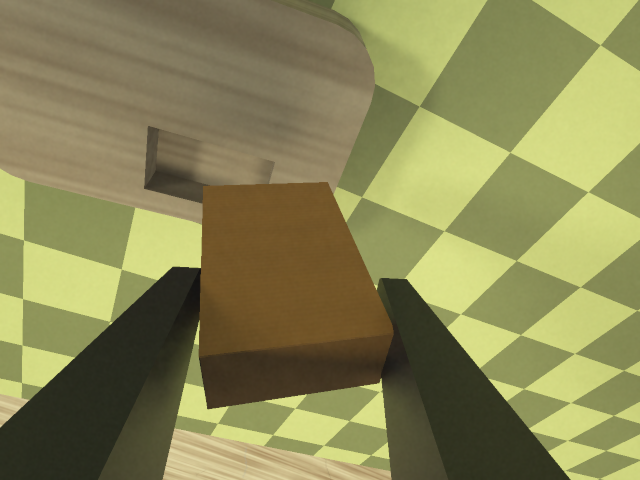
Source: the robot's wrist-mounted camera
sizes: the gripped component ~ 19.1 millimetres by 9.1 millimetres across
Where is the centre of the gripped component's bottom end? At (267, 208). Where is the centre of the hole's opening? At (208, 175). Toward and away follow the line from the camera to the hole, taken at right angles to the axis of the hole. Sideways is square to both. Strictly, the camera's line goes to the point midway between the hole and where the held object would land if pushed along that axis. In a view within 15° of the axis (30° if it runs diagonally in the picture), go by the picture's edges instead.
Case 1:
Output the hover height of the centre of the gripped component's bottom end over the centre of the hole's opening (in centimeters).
1.80 cm

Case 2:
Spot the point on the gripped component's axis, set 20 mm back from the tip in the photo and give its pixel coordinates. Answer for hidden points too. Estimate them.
(285, 298)

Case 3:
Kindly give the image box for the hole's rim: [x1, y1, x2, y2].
[144, 125, 275, 218]

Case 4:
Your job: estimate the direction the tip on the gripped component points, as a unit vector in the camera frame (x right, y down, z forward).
[-0.21, -0.61, 0.76]

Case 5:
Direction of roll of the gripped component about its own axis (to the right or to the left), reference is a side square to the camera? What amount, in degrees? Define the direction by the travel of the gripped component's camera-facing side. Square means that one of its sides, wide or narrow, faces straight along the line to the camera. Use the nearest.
Right, 10°

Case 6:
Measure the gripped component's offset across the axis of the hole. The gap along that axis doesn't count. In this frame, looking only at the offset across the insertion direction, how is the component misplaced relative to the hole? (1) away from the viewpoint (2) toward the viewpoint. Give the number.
2

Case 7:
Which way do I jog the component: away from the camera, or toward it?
away

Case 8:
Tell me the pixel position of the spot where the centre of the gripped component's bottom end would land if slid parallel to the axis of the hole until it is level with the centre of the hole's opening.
(275, 156)

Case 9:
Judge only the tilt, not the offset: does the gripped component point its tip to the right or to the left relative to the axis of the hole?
Left

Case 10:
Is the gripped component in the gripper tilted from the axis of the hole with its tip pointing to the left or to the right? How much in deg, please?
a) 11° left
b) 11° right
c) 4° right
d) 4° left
a

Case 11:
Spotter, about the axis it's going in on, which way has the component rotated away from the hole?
Counterclockwise

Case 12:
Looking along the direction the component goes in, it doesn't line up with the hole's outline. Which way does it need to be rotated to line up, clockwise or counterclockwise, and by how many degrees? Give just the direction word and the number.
clockwise 13
